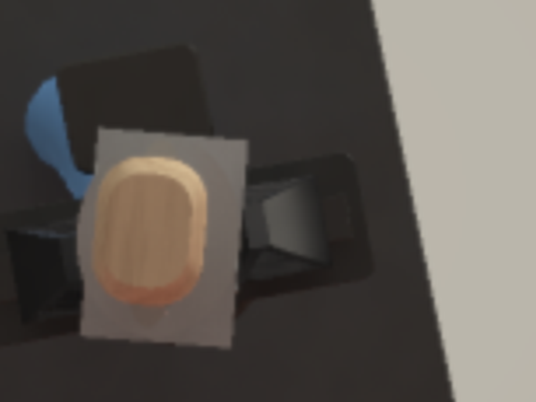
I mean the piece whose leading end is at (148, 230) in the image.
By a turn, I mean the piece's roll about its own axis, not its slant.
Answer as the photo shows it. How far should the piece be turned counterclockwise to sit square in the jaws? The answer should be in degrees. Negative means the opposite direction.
15

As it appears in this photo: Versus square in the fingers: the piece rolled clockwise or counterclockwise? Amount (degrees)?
Clockwise, 15°
